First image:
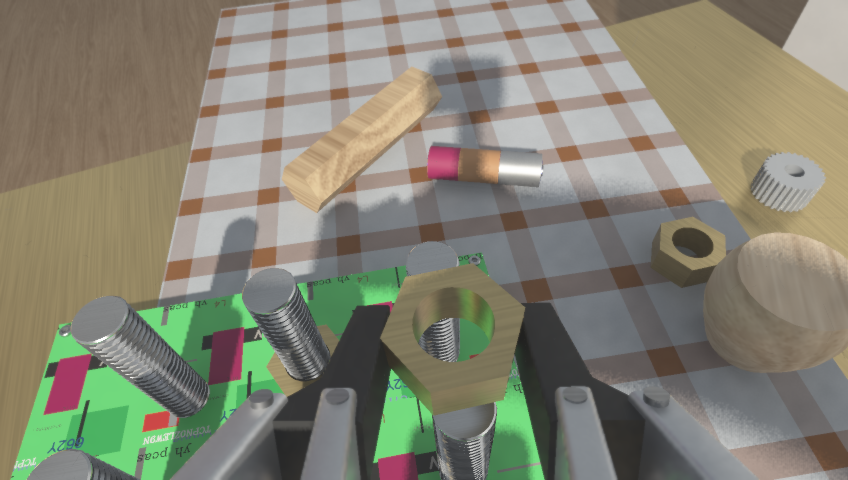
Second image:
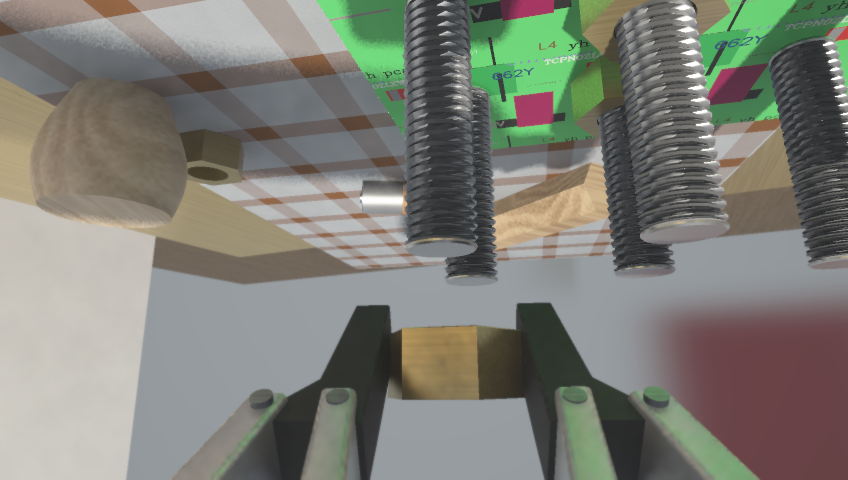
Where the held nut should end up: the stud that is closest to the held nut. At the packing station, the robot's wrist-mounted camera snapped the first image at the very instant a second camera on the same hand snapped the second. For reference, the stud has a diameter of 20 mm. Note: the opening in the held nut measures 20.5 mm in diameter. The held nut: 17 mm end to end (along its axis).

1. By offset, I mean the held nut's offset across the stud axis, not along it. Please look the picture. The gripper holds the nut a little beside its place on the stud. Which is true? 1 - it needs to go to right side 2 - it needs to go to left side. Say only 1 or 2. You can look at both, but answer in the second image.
2
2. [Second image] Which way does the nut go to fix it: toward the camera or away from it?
Toward the camera, 8.0 mm.
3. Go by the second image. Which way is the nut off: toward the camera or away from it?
Away from the camera, 8.0 mm.
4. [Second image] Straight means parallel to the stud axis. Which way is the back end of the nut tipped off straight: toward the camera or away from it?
The back end is tipped toward the camera.
